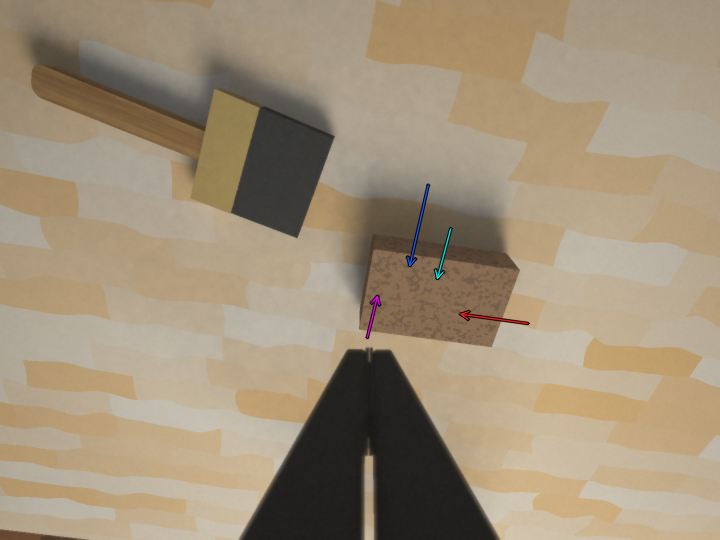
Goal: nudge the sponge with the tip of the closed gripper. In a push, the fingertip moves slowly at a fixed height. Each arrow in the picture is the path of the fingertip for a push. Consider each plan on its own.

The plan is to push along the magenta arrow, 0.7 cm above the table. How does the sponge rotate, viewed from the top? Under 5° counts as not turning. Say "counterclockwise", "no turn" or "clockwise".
clockwise

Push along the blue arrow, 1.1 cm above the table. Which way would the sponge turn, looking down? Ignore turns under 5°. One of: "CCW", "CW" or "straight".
CCW
